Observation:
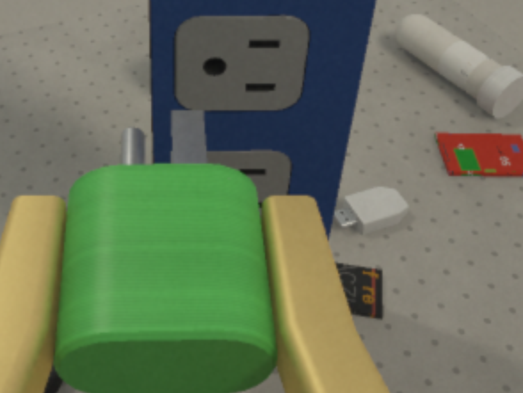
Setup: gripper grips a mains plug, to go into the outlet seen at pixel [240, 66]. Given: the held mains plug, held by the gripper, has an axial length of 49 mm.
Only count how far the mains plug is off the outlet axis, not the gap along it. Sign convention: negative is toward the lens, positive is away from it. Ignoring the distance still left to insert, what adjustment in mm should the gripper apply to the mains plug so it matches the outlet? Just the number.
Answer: 3.1

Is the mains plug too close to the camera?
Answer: Yes.

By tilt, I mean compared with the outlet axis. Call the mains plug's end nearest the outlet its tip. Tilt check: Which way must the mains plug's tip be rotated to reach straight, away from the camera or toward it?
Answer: The tip must be rotated 6° away from the camera.

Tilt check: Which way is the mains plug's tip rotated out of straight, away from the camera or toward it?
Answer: The tip is rotated 6° toward the camera.

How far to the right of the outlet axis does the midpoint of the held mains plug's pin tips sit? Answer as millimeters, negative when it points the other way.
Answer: -18.0

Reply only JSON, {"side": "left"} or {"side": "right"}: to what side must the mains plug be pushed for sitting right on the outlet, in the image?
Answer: {"side": "right"}

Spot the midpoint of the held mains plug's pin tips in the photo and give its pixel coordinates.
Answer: (161, 132)

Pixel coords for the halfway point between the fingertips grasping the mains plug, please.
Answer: (164, 220)

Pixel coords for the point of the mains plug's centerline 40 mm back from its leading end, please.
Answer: (165, 314)

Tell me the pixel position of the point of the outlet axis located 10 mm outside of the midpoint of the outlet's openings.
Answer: (243, 94)

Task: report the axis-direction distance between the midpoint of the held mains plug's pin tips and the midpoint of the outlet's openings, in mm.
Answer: 24.0 mm

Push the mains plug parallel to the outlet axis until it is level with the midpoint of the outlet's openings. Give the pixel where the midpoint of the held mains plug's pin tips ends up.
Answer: (161, 61)
